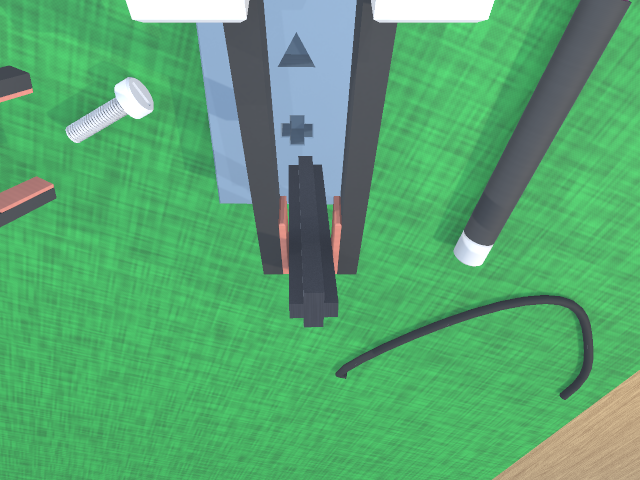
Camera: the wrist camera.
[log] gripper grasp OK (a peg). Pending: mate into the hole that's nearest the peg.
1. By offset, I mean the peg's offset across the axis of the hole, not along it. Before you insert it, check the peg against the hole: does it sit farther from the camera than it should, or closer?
Farther
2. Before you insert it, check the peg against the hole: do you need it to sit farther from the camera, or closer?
Closer
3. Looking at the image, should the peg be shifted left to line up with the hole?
Yes
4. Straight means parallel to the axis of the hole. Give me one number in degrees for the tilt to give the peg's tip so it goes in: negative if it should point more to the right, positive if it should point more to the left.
-2°
